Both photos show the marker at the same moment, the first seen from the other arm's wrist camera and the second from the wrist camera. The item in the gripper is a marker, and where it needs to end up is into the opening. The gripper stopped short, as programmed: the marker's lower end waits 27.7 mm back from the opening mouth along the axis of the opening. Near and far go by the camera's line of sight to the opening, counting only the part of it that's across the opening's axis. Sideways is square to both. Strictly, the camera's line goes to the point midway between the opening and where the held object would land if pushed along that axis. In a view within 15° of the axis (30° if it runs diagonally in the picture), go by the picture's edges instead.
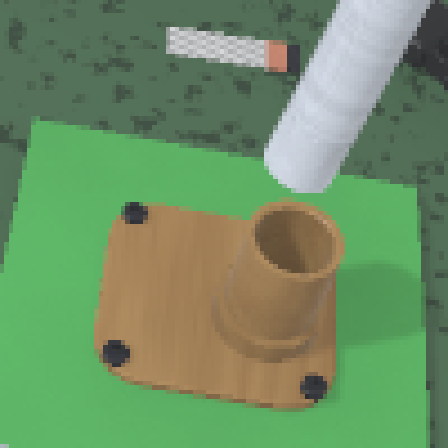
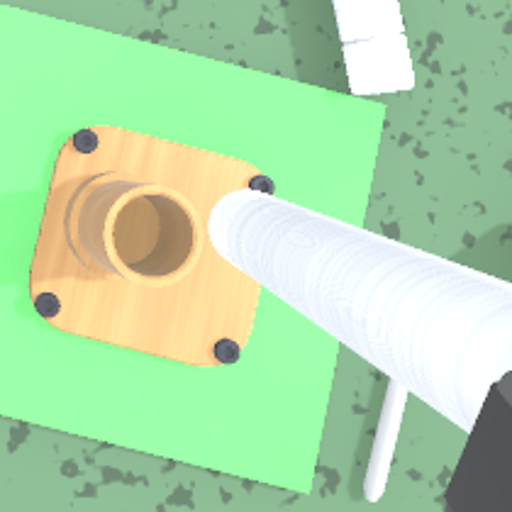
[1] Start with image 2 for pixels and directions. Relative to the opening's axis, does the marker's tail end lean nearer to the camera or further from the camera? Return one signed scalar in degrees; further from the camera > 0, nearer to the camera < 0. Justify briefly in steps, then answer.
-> If it were straight, the marker would be seen about 24° from end-on
It's seen about 16° from end-on
Its tail end leans 24 - 16 = 8° nearer to the camera, so its leading end points further from the camera
So: -8
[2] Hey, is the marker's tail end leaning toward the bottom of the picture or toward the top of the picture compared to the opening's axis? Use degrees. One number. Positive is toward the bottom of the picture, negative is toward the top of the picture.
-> 5
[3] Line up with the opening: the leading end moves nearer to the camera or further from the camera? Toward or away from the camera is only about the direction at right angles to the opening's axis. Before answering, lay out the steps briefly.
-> Image 2: leading end at [246, 227], opening at [153, 235]
Image 1: leading end at [295, 169], opening at [296, 239]
Let g be the gap along the axis, d the offset away from image 2's camera, and s the offset downward in image 2
s ≈ -6.4 mm
In image 2 it looks 15.7 mm out along the axis: 0.33 g + 0.94 d + 0.04 s = 15.7
In image 1 it looks 12.5 mm out along the axis: 0.67 g - 0.21 d + 0.71 s = 12.5
Solving: g = 27.7 mm, d = 7.2 mm
So: Nearer
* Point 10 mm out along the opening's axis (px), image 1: [308, 209]
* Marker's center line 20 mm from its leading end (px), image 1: [336, 95]
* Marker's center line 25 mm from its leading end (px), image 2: [288, 249]
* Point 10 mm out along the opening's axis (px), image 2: [169, 240]
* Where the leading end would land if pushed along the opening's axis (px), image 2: [191, 215]
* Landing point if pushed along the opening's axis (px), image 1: [263, 256]
